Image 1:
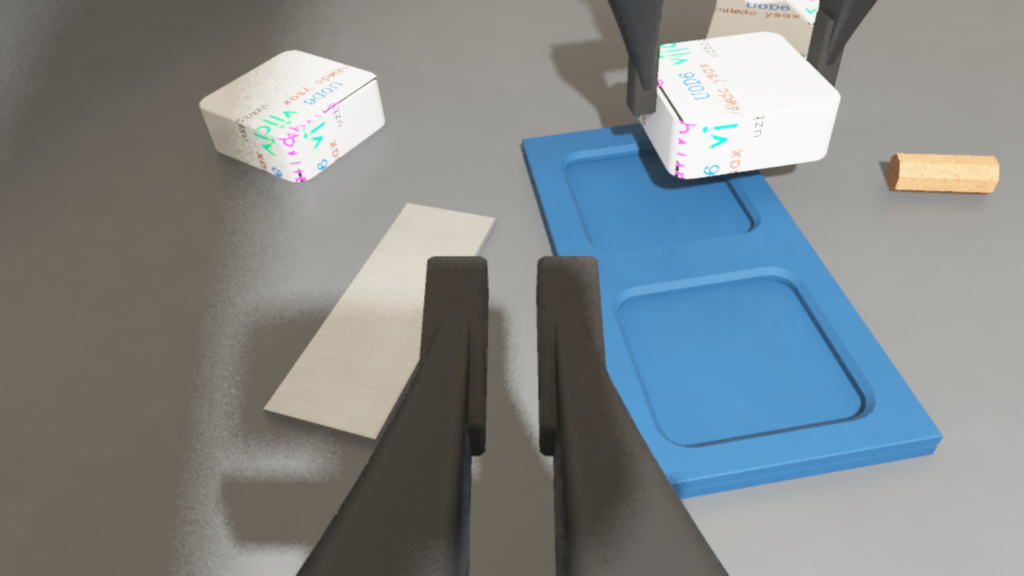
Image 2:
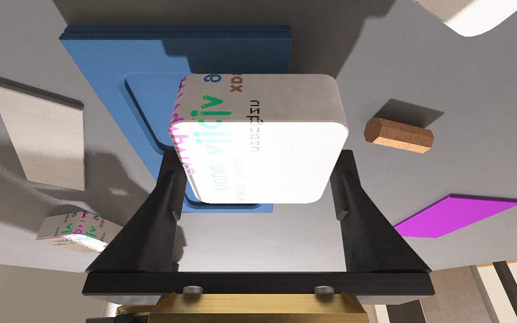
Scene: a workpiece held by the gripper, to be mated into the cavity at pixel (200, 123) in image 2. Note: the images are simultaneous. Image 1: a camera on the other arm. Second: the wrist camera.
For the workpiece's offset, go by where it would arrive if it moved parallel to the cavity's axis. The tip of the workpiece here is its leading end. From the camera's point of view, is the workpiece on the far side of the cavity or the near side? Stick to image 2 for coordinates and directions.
The near side
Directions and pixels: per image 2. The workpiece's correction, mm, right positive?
-27.0 mm
